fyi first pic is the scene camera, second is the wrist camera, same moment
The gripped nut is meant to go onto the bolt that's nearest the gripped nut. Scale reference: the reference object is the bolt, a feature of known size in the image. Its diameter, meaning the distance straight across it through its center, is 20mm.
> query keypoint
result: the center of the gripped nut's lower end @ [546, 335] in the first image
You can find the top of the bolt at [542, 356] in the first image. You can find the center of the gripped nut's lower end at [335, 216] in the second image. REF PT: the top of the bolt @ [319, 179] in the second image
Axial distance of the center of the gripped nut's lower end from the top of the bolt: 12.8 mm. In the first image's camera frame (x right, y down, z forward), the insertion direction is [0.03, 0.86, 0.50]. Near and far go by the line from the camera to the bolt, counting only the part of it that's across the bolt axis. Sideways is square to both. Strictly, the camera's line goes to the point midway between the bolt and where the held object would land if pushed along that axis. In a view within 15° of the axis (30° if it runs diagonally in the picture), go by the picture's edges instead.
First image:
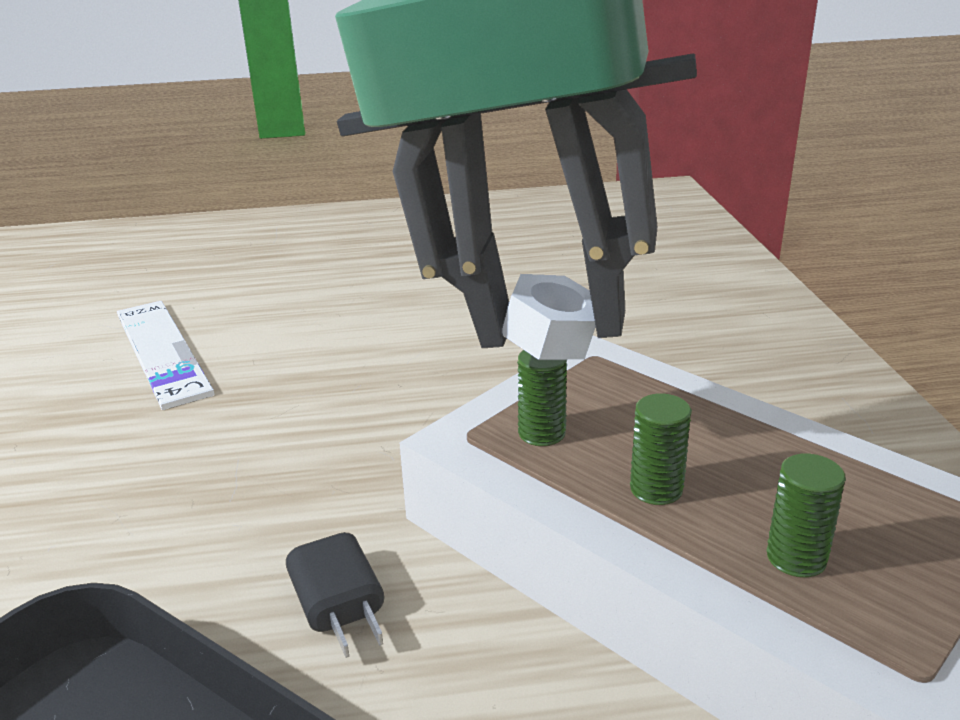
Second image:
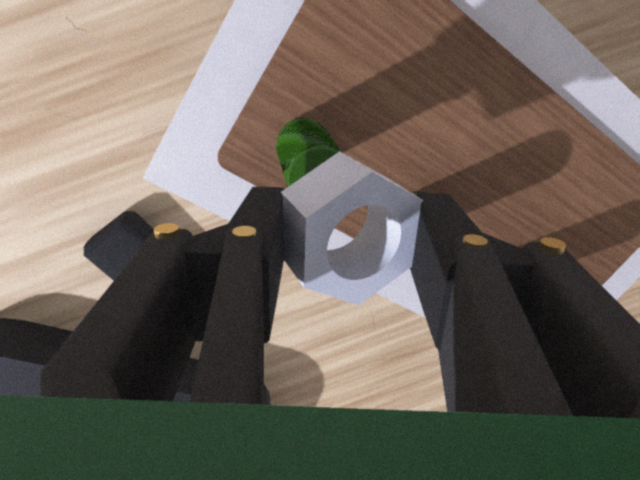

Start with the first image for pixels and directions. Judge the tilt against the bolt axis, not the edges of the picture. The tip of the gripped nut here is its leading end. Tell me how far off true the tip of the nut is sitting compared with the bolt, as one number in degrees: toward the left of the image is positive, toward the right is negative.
14°
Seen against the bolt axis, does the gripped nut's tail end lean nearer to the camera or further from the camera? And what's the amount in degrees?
nearer, 2°
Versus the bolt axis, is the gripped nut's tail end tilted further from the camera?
no
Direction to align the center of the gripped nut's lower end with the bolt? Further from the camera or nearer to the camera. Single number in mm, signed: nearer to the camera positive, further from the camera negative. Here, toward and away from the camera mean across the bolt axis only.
-6.6
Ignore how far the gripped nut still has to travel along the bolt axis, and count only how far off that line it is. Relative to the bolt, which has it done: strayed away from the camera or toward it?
toward
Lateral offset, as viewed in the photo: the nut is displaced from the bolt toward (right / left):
Right
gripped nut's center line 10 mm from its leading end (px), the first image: [553, 312]
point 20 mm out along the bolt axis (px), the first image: [542, 310]
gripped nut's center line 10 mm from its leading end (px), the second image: [351, 231]
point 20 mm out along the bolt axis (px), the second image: [332, 205]
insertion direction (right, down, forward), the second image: [-0.17, -0.45, 0.87]
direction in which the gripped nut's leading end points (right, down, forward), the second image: [-0.41, -0.43, 0.80]
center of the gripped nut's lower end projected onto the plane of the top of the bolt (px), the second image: [326, 199]
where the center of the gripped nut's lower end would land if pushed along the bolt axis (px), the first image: [546, 364]
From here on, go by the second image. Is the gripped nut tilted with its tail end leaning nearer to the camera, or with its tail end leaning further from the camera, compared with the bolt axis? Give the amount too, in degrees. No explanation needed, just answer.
further, 7°
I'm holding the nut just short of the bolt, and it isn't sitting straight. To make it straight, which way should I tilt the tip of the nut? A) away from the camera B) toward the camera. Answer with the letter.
A
